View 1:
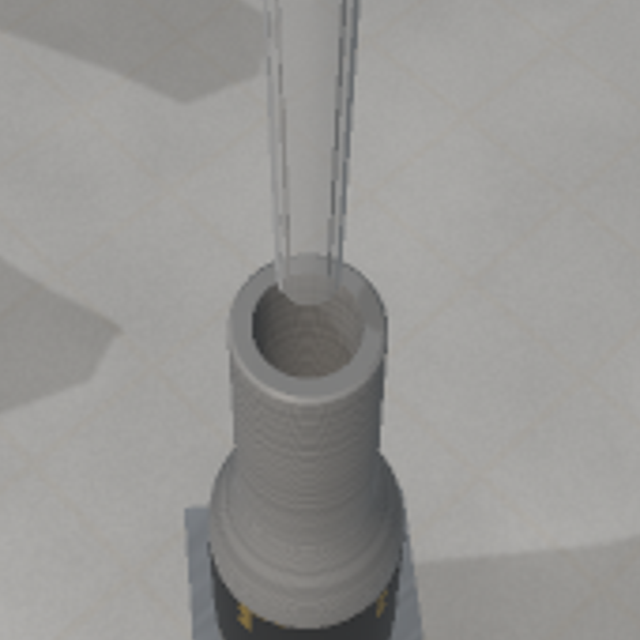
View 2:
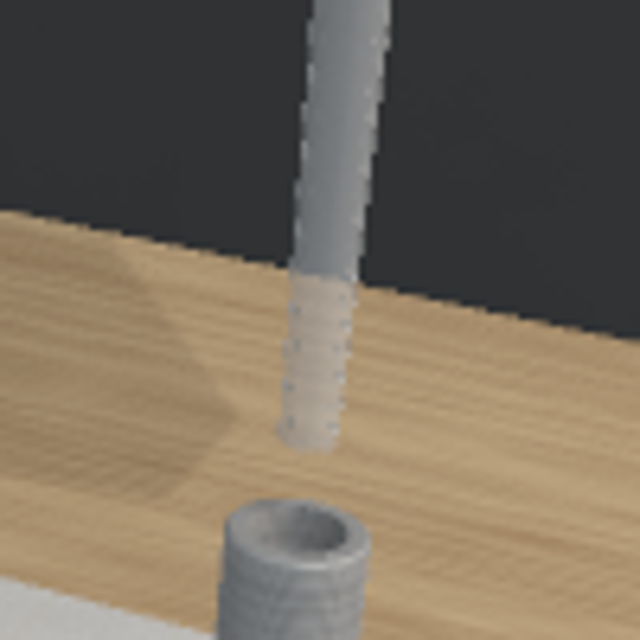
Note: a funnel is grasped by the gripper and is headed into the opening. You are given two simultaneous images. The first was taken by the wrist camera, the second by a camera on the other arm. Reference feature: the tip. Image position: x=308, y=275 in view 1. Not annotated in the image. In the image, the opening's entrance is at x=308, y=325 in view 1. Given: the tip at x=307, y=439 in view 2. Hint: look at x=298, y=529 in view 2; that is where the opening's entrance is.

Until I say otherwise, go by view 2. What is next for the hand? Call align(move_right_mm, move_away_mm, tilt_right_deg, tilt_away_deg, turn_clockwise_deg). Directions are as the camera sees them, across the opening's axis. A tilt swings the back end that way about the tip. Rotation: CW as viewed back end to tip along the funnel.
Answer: align(0.0, 0.0, 0, 0, 0)
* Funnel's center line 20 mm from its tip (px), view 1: x=309, y=139
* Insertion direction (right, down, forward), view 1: [0.01, 0.64, 0.77]
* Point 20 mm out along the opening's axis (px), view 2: x=320, y=312
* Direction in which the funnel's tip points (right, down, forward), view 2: [-0.14, 0.81, 0.57]
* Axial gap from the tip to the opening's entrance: 8.5 mm
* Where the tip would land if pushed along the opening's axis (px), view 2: x=298, y=529
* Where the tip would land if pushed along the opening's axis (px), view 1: x=308, y=325
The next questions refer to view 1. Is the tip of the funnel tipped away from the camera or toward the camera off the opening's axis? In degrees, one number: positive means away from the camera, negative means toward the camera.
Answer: 0
